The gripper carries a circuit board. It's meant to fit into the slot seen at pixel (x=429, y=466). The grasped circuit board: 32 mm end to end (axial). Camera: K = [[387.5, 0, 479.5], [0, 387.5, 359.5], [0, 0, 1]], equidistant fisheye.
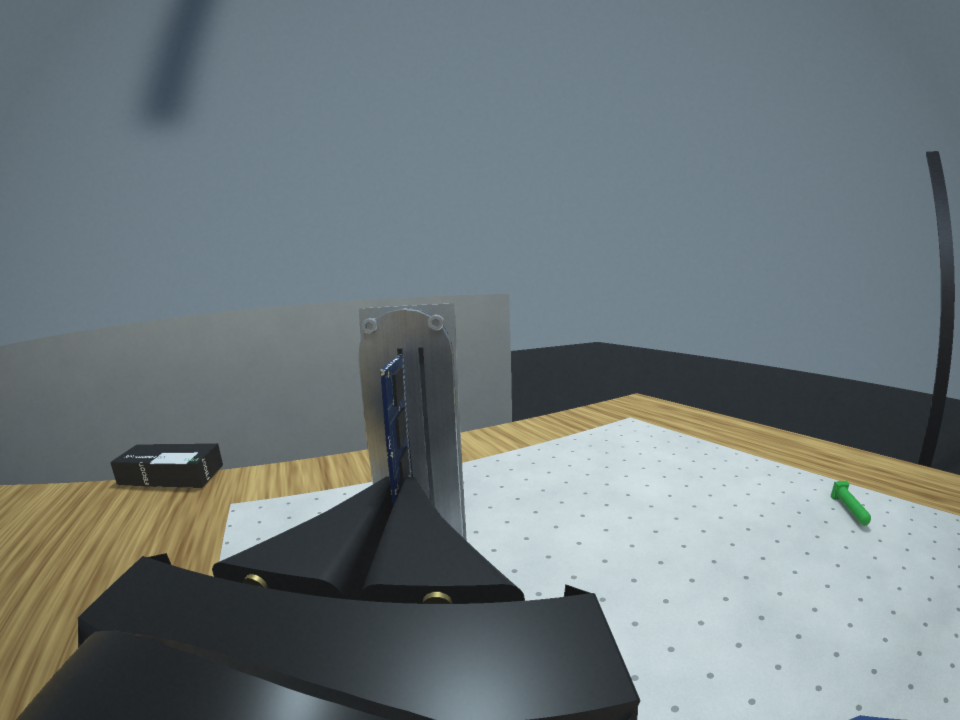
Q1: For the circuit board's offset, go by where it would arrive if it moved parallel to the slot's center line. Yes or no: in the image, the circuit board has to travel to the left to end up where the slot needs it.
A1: No

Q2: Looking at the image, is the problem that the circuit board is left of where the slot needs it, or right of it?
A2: It's left of it.

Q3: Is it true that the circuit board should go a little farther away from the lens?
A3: No

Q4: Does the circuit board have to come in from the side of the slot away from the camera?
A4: Yes

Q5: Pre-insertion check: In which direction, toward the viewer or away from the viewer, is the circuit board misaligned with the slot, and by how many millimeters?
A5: Away from the viewer, 4.1 mm
